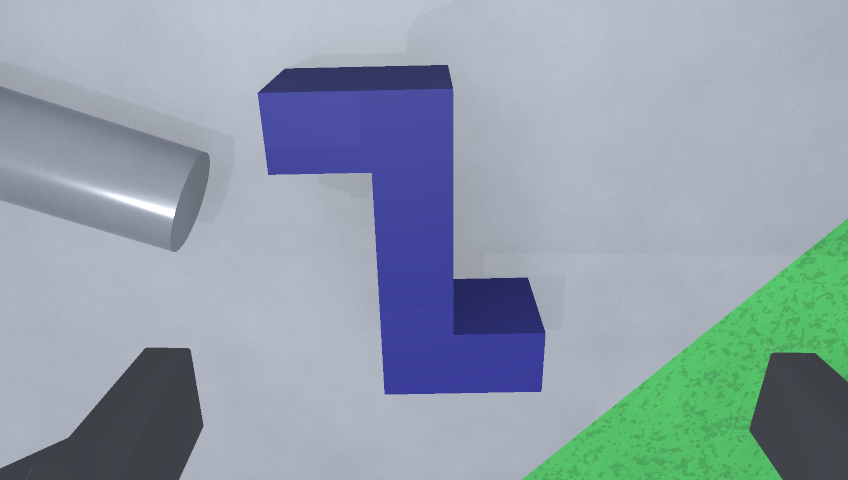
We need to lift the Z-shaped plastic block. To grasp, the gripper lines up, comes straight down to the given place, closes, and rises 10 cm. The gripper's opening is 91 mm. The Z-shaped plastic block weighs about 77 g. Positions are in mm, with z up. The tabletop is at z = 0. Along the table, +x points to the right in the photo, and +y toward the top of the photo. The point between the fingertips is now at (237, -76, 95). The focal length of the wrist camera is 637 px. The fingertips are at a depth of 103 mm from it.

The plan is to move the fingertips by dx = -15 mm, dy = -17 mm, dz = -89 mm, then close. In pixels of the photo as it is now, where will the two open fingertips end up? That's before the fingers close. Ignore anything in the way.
(249, 246) and (553, 249)

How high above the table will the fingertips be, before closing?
6 mm

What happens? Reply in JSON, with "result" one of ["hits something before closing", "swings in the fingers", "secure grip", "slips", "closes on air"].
{"result": "secure grip"}

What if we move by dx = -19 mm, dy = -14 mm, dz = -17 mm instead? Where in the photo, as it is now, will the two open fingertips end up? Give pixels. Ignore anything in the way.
(140, 391) and (605, 394)

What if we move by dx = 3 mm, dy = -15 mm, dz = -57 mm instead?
(290, 296) and (650, 299)

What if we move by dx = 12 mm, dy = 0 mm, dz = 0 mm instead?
(273, 389) and (834, 393)

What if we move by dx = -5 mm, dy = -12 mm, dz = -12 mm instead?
(201, 400) and (686, 404)

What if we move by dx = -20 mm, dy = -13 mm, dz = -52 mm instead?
(193, 298) and (565, 301)
